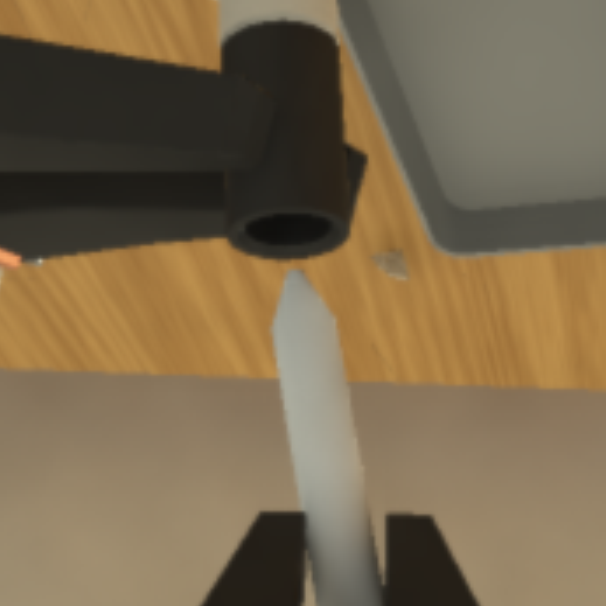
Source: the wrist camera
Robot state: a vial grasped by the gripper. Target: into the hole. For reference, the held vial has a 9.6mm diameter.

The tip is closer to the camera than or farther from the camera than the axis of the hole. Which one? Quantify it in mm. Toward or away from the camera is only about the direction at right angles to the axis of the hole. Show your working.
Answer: Tip at (294, 272), hole at (288, 235)
Gap along the axis ≈ 0.9 mm
Pushed straight in, it lands at (294, 266)
Its miss has a component of 31.8 px farther from the camera
Scale that way ≈ 2.81 px/mm
Offset = 31.8 / 2.81 = 11.3 mm
So: Farther, 11.3 mm
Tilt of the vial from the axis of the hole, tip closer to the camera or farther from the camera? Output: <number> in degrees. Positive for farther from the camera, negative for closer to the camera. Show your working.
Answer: If it were straight, the vial would be seen about 67° from end-on
It's seen about 64° from end-on
Its tail end leans 67 - 64 = 3° closer to the camera, so its tip points farther from the camera
So: +3
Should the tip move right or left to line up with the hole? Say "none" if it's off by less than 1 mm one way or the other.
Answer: none
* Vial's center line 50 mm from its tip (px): (349, 595)
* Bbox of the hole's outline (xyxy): [245, 216, 332, 252]
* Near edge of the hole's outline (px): (287, 216)
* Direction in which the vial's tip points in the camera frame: [-0.16, -0.95, 0.27]
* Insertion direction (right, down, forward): [-0.05, -0.97, 0.23]
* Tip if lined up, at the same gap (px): (289, 241)
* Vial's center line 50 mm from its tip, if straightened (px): (310, 603)
